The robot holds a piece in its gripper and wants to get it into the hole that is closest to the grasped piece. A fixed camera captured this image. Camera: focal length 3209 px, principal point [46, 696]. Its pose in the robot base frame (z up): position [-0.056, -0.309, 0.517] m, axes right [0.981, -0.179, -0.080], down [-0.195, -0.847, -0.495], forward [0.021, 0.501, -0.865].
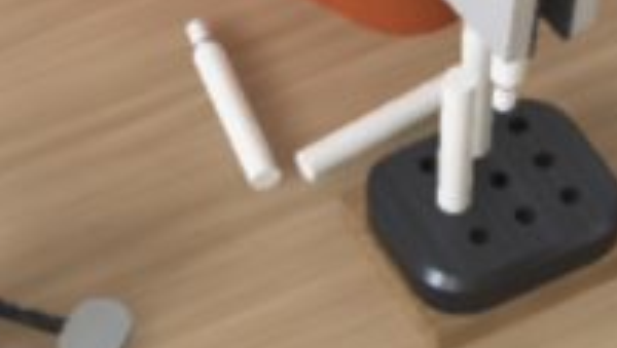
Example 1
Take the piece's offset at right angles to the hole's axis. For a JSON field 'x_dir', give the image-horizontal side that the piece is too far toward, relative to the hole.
right

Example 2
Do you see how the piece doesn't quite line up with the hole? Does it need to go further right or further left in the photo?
It needs to go further left.

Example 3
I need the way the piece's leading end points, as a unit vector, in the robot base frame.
[-0.05, -0.02, -1.00]

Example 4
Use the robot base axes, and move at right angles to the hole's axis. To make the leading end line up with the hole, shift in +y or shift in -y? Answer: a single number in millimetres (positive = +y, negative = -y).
0

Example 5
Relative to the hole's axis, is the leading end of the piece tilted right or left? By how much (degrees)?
Left, 3°

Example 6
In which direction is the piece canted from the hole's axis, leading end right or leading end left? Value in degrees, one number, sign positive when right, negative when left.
-3

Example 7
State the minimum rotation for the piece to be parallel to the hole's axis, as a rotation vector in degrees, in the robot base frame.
[1, -3, 0]

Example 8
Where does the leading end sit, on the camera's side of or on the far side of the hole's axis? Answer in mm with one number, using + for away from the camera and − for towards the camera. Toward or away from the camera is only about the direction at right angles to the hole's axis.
1

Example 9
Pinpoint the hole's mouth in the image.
[479, 235]

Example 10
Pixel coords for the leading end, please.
[503, 103]

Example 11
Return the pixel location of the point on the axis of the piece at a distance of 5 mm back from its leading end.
[506, 84]

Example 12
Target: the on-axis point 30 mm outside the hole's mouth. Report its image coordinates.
[485, 136]

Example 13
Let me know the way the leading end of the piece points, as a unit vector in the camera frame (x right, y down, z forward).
[0.03, 0.52, 0.85]

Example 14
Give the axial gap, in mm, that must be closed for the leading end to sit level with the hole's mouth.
39 mm

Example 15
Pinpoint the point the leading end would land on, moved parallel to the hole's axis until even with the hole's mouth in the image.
[495, 233]

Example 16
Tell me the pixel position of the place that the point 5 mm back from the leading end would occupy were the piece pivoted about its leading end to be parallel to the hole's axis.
[504, 85]
